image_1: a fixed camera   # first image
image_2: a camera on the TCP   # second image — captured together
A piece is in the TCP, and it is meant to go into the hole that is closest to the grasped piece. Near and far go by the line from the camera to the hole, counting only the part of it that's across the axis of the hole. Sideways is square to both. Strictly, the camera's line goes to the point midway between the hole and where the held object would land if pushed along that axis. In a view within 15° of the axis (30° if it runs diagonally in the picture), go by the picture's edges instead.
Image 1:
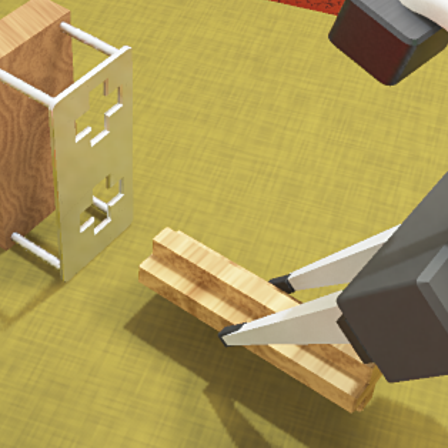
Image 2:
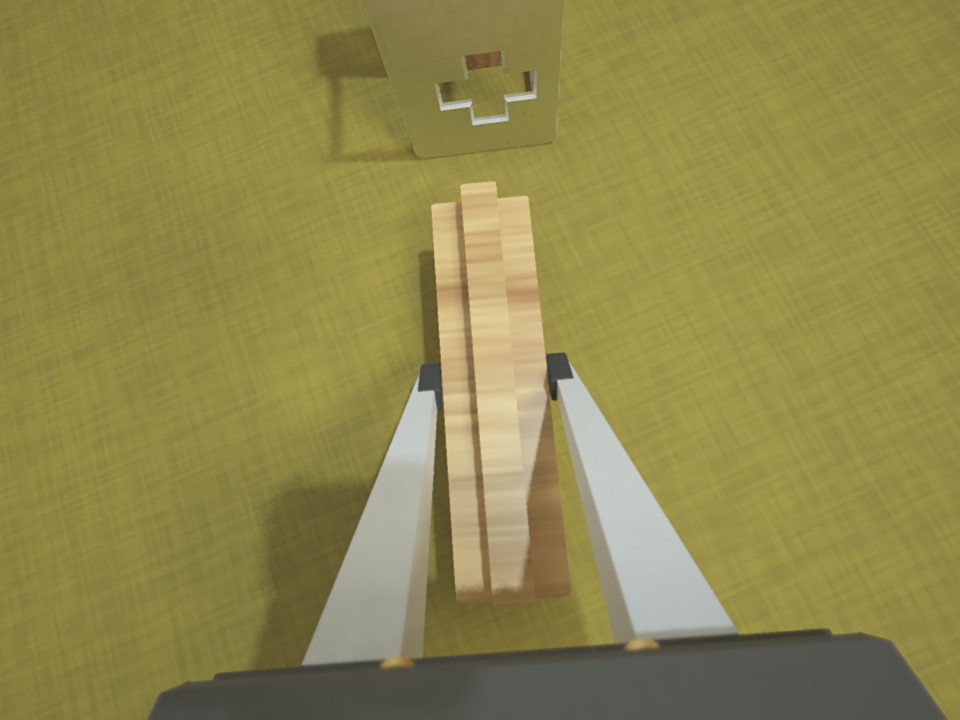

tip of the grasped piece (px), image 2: [480, 206]
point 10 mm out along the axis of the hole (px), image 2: [489, 115]
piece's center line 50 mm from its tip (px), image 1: [238, 303]
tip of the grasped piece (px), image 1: [157, 254]
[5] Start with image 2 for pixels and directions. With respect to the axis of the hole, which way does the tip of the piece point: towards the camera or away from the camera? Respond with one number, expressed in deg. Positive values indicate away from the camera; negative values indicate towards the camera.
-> 0
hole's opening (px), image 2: [486, 91]
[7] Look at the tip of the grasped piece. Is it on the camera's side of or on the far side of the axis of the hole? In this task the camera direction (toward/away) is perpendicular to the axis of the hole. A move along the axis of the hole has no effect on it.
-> far side
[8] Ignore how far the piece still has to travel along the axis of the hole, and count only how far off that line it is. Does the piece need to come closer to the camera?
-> Yes.
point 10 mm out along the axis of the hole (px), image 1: [117, 213]
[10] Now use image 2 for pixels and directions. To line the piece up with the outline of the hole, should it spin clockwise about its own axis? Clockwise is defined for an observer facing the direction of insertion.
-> no
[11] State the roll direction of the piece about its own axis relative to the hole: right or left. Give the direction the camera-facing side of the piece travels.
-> right
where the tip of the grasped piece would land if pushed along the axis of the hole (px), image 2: [471, 102]
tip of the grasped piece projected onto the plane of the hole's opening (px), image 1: [95, 217]
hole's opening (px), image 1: [102, 204]
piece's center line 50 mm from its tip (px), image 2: [492, 347]
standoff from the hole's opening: 41.3 mm
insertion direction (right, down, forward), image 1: [-0.80, -0.41, 0.43]
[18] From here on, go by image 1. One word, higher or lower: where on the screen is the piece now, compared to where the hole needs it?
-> lower
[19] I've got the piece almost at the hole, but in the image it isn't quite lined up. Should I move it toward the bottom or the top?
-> top
